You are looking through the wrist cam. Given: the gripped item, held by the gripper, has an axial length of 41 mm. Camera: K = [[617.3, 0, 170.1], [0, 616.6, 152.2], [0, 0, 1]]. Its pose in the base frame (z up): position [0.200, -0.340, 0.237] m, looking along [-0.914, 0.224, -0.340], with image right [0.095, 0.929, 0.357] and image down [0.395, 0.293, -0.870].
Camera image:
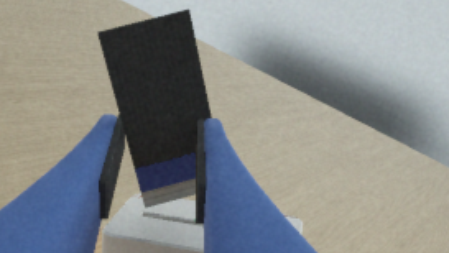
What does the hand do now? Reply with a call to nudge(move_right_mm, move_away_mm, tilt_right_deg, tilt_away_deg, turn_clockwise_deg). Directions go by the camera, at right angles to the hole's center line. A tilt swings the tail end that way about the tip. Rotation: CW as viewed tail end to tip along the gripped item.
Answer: nudge(0.0, 0.5, 16, 8, 22)

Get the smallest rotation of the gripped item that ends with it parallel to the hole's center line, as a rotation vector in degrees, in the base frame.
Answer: [-17, -5, -3]

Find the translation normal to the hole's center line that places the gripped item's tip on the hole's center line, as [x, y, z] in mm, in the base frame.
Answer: [-0.5, 0.1, 0.0]

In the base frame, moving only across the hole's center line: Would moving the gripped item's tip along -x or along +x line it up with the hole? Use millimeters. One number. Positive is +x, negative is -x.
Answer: -1

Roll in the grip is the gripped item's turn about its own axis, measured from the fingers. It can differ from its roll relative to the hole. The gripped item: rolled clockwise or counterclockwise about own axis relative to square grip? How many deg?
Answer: 11 degrees counterclockwise
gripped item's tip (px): [185, 196]
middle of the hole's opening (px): [183, 220]
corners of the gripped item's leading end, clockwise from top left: [144, 205], [224, 184], [226, 186], [145, 208]
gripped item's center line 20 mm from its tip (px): [166, 116]
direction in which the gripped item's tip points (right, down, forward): [0.21, 0.89, 0.41]
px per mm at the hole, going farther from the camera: 1.7
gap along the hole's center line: 6 mm
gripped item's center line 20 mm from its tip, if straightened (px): [191, 111]
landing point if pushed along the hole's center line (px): [183, 221]
